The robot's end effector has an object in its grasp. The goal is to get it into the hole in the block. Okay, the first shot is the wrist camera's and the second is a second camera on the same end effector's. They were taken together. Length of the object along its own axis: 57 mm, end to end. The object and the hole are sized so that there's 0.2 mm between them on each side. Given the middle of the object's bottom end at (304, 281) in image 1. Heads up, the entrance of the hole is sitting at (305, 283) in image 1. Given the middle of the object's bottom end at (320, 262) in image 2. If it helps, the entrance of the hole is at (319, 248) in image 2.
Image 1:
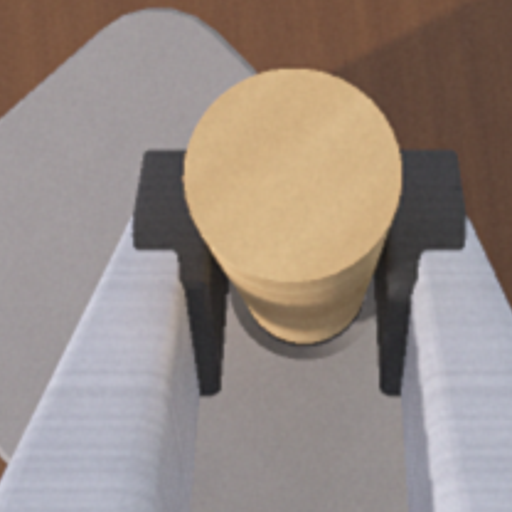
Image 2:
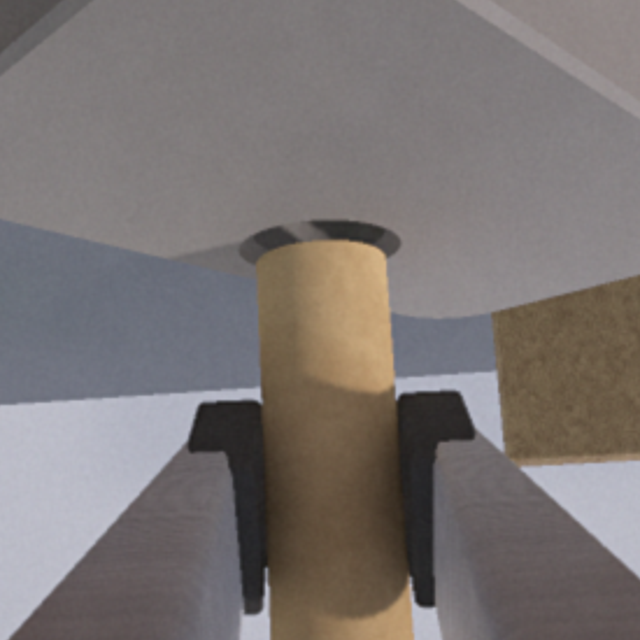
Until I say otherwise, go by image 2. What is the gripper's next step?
It's lined up and straight, so push it straight in.
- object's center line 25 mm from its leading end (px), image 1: (301, 248)
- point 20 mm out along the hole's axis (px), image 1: (303, 257)
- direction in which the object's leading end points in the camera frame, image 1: [0.01, 0.15, 0.99]
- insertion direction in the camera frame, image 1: [0.00, 0.15, 0.99]
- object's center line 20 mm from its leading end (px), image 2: (329, 420)
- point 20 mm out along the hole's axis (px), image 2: (327, 405)
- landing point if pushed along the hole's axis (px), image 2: (320, 249)
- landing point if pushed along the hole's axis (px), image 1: (304, 283)
